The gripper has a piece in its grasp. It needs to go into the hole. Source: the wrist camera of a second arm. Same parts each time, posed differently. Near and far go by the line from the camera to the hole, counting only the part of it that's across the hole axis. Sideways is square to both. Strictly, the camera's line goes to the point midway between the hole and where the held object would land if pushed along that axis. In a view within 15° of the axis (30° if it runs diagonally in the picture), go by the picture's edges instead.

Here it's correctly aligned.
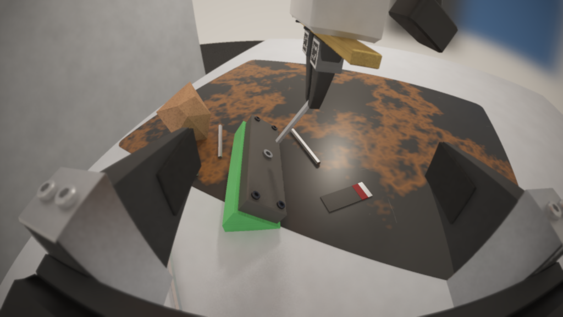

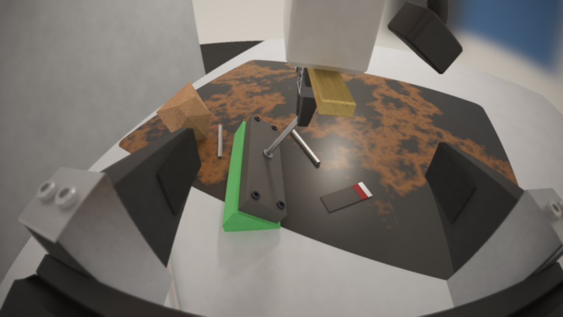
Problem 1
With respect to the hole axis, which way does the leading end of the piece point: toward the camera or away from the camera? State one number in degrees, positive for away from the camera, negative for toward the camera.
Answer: 6
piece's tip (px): (268, 152)
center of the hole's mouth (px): (268, 153)
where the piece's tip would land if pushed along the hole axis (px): (267, 154)

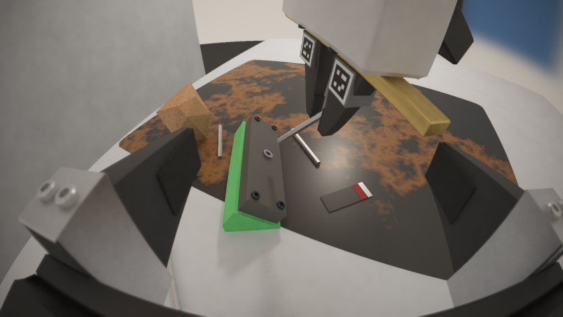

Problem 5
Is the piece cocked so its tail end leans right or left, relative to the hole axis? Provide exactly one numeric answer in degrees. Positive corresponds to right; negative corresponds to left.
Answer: 11

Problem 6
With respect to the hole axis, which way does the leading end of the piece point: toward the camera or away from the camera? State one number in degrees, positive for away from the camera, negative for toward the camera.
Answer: 25
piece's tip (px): (279, 141)
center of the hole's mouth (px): (268, 153)
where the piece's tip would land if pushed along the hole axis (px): (267, 155)

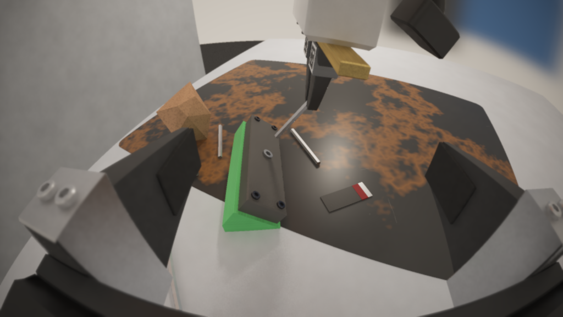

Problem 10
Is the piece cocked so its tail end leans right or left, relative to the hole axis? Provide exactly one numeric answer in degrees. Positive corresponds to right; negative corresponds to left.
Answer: 4

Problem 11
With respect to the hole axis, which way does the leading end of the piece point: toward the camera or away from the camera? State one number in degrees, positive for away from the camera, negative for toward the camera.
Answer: 7
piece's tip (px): (276, 136)
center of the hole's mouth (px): (268, 153)
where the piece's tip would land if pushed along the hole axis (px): (268, 146)

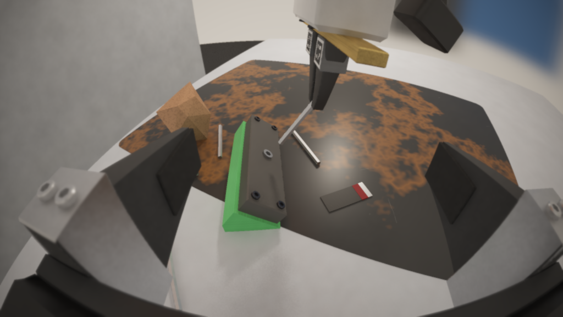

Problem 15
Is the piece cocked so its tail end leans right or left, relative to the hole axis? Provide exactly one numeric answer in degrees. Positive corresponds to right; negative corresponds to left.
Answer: 0

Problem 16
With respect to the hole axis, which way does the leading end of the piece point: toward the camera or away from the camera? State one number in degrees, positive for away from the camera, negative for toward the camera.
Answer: 0
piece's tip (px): (280, 143)
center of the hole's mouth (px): (268, 153)
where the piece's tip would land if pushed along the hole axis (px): (269, 156)

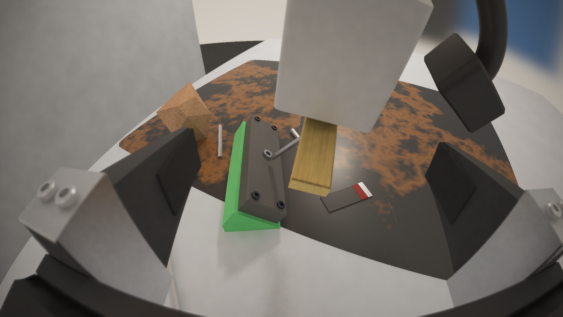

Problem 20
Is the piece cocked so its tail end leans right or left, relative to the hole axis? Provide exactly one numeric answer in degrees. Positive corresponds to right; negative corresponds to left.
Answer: 10

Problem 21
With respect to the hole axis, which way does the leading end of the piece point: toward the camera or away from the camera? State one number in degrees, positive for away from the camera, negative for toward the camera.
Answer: 19
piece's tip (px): (272, 157)
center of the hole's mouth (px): (268, 153)
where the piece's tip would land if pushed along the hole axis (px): (270, 160)

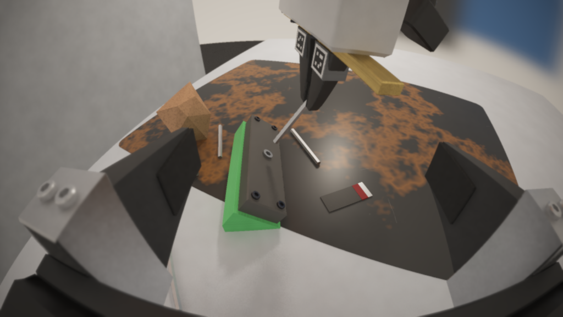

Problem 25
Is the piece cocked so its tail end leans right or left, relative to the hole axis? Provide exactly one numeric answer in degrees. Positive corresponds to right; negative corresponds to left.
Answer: 0

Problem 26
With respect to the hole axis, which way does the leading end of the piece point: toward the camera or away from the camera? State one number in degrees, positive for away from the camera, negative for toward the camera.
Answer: 0
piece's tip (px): (275, 142)
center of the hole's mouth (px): (268, 153)
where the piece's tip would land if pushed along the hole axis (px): (267, 152)
